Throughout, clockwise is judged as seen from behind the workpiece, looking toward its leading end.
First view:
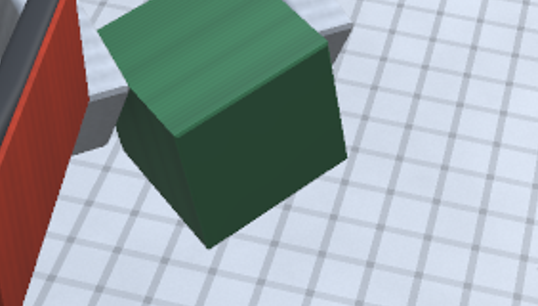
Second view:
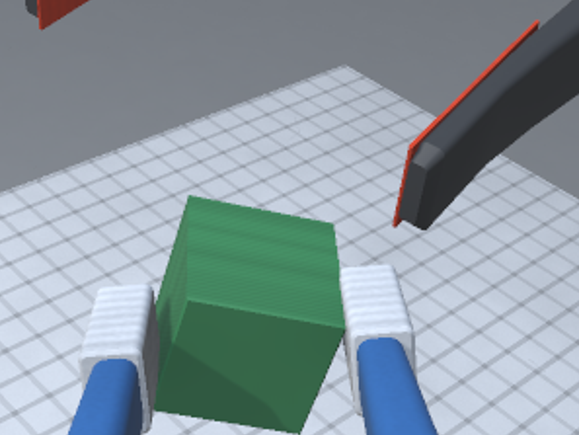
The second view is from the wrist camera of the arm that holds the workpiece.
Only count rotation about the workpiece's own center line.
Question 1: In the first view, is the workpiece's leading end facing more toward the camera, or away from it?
Toward
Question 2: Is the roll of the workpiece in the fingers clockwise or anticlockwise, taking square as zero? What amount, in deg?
Clockwise, 20 degrees
